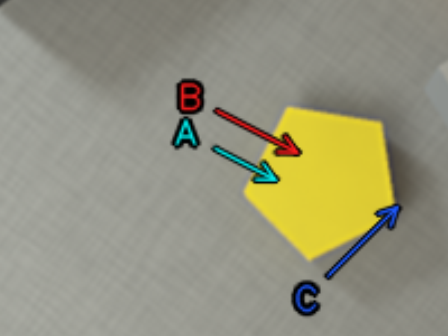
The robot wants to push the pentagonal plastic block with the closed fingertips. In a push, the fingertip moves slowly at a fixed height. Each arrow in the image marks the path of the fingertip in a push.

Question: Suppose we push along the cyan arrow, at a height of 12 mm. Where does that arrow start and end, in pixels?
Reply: From (214, 148) to (275, 179)

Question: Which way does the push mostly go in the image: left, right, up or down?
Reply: right

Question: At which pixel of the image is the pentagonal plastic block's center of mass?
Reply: (322, 182)

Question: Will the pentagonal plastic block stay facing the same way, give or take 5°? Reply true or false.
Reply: false
